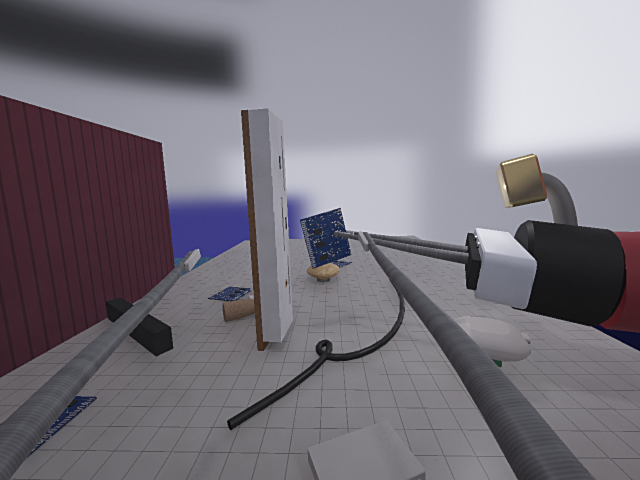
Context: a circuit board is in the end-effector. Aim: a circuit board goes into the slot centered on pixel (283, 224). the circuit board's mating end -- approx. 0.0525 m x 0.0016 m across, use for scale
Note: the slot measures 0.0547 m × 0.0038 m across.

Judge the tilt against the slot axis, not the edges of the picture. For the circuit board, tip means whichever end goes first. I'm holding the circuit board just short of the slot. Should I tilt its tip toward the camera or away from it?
Away from the camera.

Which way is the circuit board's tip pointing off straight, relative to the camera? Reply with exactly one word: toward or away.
toward

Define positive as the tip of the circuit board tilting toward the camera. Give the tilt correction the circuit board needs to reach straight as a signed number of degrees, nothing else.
-27

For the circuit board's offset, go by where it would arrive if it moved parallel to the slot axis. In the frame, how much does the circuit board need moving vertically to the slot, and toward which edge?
20.6 mm, toward the top edge

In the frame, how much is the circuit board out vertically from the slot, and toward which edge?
20.6 mm, toward the bottom edge

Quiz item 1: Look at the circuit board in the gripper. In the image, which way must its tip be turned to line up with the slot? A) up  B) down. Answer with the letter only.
A
